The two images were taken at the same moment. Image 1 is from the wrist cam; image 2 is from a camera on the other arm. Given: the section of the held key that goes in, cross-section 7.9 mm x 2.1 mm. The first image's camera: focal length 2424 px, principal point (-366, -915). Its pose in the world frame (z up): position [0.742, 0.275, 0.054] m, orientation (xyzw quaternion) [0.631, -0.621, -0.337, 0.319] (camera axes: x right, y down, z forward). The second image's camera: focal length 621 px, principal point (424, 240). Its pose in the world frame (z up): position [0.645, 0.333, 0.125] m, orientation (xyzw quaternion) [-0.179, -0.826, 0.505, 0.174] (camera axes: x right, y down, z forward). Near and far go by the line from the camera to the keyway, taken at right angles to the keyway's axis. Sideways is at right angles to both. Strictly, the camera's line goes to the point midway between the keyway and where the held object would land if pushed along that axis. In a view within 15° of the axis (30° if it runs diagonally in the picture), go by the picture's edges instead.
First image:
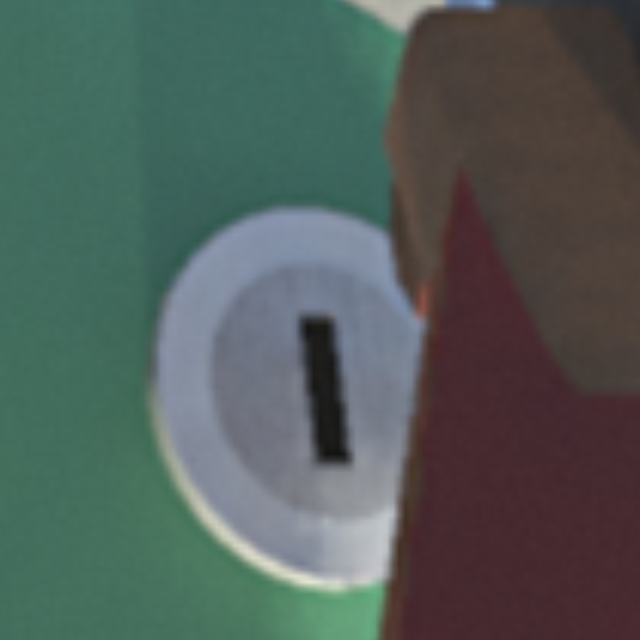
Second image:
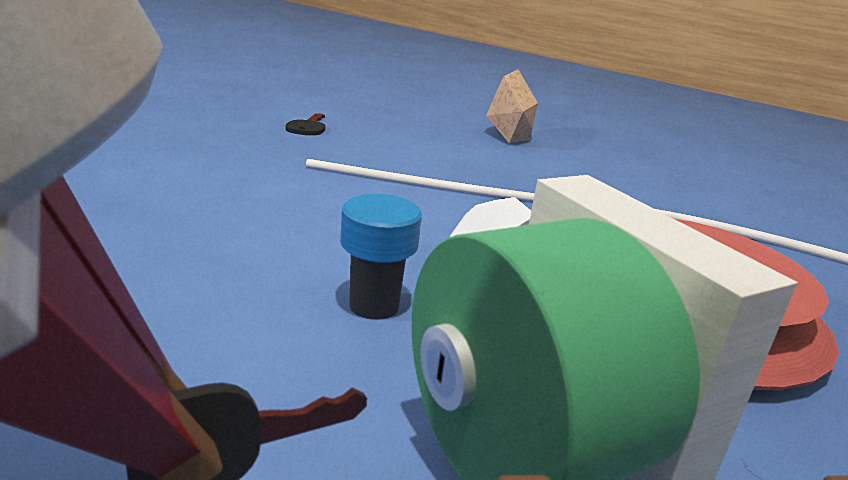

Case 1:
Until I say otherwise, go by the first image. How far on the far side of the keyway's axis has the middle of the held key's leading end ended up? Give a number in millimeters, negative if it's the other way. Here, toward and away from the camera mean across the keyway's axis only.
+3
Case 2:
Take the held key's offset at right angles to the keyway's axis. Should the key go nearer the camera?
Yes
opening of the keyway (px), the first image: (324, 389)
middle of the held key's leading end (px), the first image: (410, 257)
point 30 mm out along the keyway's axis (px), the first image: (463, 313)
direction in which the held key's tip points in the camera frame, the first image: [0.00, 0.57, 0.82]
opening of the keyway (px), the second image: (440, 368)
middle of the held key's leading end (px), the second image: (365, 399)
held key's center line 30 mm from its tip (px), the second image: (231, 434)
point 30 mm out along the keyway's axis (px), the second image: (321, 398)
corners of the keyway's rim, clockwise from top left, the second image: (440, 351), (445, 357), (441, 384), (436, 378)
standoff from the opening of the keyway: 19 mm
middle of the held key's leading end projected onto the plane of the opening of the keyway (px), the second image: (436, 380)
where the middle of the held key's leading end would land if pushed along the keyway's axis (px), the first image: (329, 310)
